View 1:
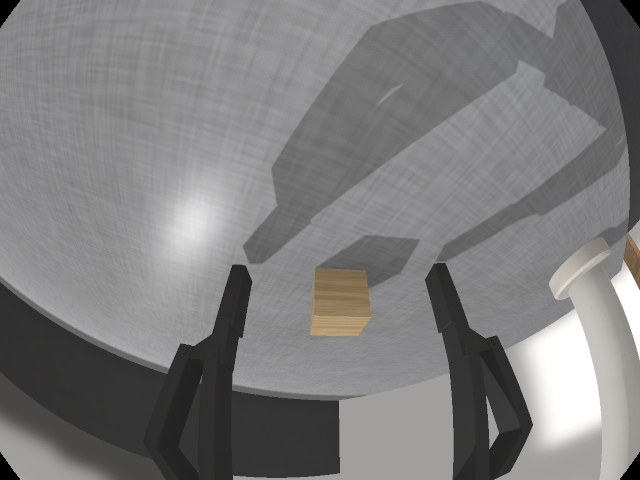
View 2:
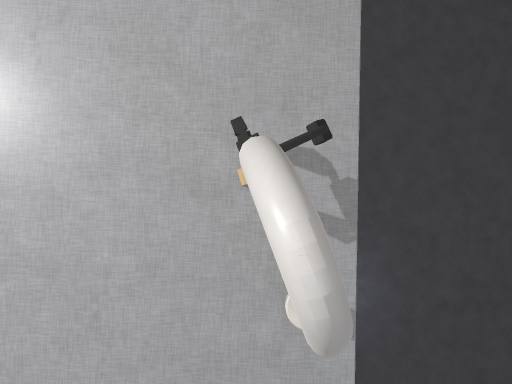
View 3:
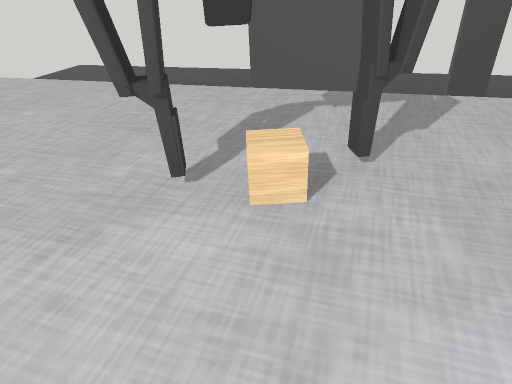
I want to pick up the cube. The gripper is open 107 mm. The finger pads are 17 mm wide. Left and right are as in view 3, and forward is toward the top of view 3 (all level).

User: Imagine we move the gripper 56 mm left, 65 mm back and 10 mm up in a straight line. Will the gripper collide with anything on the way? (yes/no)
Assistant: yes
